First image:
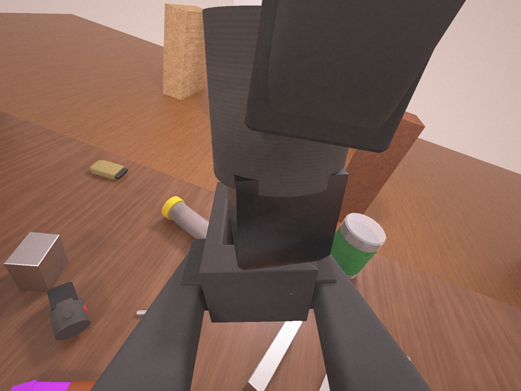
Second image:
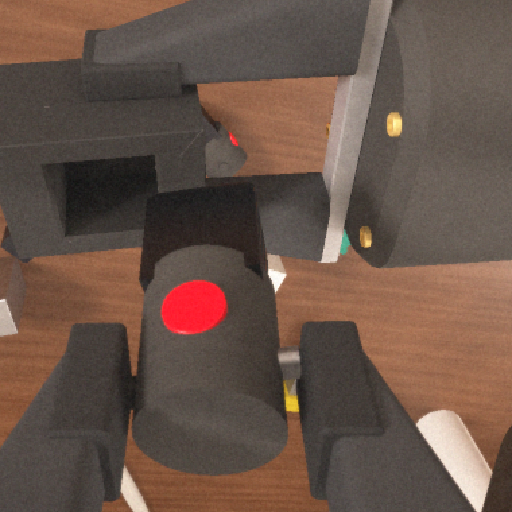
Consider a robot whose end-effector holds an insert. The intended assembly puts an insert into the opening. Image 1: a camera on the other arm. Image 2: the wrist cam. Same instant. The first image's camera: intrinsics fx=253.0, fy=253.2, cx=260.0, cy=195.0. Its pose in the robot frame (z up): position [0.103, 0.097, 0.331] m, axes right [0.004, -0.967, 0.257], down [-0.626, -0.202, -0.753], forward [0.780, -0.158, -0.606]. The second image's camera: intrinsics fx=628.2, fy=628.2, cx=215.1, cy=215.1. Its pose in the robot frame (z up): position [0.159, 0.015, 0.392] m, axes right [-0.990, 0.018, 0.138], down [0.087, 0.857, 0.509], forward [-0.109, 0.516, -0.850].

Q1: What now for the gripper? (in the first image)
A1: Swing the insert's back end 7.1 degrees toward the viewer, pivoting on its tip. Turn it 10.3 degrees clockwise, as seen from its back end. Move the insert 4.8 mm to the left and 20.9 mm away from the viewer. Then push it straight in.
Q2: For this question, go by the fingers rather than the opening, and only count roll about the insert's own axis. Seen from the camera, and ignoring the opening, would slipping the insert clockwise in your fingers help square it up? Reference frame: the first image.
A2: Yes
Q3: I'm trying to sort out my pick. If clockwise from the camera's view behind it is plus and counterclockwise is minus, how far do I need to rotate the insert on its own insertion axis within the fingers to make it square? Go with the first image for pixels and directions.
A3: 10.3°
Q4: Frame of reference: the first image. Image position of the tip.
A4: (273, 240)
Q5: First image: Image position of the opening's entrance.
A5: (257, 218)
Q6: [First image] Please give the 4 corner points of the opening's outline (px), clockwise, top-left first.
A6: (227, 198), (286, 197), (292, 242), (221, 243)
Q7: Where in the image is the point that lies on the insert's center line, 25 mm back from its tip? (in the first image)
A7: (280, 146)
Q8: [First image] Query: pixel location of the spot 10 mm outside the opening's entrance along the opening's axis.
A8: (256, 195)
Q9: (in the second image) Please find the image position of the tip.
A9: (210, 218)
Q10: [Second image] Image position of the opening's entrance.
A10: (107, 200)
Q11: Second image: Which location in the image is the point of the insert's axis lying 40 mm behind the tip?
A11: (210, 395)
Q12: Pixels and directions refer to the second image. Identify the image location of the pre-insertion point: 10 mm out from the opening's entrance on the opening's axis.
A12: (108, 234)
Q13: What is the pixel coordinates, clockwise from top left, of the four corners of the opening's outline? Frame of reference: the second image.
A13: (45, 166), (155, 157), (161, 230), (64, 239)
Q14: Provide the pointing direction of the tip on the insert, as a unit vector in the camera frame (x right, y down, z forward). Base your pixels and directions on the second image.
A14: [-0.01, -0.70, 0.72]
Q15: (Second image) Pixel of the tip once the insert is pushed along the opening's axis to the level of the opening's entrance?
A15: (203, 178)
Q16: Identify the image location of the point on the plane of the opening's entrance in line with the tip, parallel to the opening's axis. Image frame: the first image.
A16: (272, 269)
